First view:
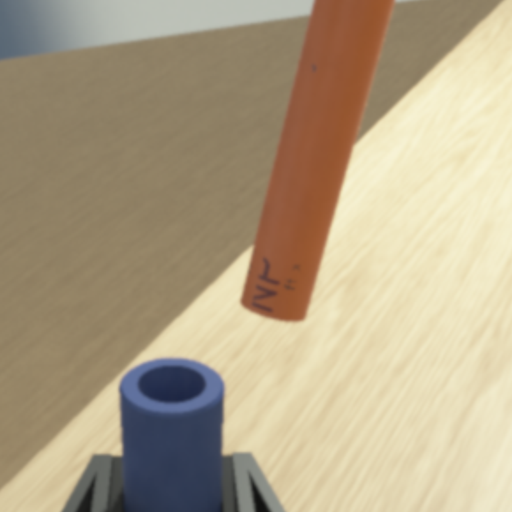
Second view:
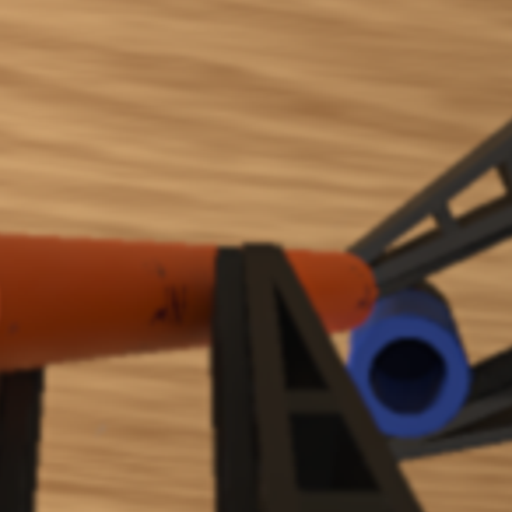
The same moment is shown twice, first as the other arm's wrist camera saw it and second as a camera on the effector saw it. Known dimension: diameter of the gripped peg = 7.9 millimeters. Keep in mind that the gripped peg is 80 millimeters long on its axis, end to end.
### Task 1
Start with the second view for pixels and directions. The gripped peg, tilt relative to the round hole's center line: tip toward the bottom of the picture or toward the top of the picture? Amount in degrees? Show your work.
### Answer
Tip at (336, 292)
50 mm back along its center line: (140, 297)
If it were straight, that would be at (320, 384)
The difference has a component of 79.7 px toward the top of the picture
At about 14.44 px/mm, that's 79.7 / 14.44 = 5.5 mm
Its back end leans asin(5.5 / 50) = 6° that way, so its tip points toward the bottom of the picture
Answer: down, 6°
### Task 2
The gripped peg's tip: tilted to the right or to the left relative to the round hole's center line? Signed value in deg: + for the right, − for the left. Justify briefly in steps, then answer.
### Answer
Tip at (336, 292)
50 mm back along its center line: (140, 297)
If it were straight, that would be at (320, 384)
The difference has a component of 182.5 px to the left
At about 14.5 px/mm, that's 182.5 / 14.5 = 12.6 mm
Its back end leans asin(12.6 / 50) = 15° that way, so its tip points to the right
Answer: 15
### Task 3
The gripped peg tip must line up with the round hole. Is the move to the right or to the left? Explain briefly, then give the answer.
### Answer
Tip at (336, 292), round hole at (408, 376)
Gap along the axis ≈ 8.6 mm
Pushed straight in, it lands at (338, 281)
Its miss has a component of 70.8 px to the left
Scale that way ≈ 9.84 px/mm
Offset = 70.8 / 9.84 = 7.2 mm
Answer: right
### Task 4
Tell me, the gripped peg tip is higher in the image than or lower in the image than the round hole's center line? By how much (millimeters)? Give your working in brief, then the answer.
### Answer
Tip at (336, 292), round hole at (408, 376)
Gap along the axis ≈ 8.6 mm
Pushed straight in, it lands at (338, 281)
Its miss has a component of 93.6 px toward the top of the picture
Scale that way ≈ 9.73 px/mm
Offset = 93.6 / 9.73 = 9.6 mm
Answer: higher, 9.6 mm
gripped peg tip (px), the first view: (272, 309)
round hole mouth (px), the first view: (171, 383)
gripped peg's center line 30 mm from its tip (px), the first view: (345, 34)
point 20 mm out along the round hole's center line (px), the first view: (170, 225)
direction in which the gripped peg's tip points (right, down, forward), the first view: [-0.21, 0.89, 0.39]
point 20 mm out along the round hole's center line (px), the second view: (413, 414)
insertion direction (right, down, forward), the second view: [0.09, -0.06, 0.99]
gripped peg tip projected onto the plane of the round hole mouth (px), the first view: (268, 372)
